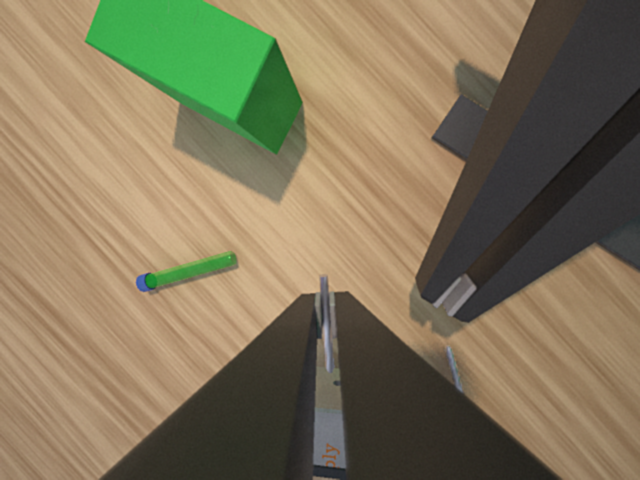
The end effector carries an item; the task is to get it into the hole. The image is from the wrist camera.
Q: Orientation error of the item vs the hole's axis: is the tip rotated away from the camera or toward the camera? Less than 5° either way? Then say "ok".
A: away
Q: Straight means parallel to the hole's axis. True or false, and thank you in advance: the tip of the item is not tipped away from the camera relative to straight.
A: False
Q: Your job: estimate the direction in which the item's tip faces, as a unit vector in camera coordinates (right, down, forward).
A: [0.07, 0.98, 0.20]
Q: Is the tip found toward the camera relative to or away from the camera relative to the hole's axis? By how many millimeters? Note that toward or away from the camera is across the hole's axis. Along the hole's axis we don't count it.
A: 7.6 mm toward
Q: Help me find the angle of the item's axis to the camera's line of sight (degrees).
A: 54.3
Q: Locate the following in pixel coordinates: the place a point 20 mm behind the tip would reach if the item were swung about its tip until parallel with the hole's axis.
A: [332, 330]
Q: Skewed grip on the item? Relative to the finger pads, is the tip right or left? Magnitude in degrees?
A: 0.1° right
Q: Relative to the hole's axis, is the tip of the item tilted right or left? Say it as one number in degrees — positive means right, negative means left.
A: 5.9
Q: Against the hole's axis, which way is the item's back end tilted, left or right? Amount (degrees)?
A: 5.9° left
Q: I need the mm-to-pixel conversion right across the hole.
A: 2.0
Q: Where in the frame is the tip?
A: [330, 371]
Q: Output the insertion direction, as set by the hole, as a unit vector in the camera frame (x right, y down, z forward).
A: [-0.04, 0.99, 0.10]
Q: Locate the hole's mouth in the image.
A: [337, 383]
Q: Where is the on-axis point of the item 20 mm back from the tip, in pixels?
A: [327, 332]
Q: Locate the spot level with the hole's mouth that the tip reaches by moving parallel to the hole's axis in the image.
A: [329, 391]
